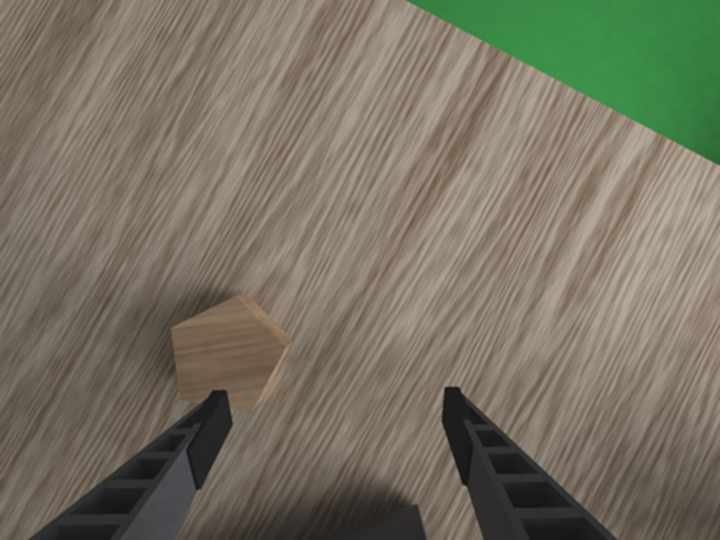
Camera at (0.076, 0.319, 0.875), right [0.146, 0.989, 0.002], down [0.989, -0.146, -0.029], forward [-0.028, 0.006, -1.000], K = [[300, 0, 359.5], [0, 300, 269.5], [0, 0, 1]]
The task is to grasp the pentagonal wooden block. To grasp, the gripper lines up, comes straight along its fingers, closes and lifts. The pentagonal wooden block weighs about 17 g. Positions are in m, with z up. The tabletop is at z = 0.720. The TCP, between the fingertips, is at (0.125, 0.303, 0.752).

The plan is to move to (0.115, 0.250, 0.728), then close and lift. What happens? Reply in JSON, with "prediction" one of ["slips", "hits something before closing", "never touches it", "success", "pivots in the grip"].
{"prediction": "success"}
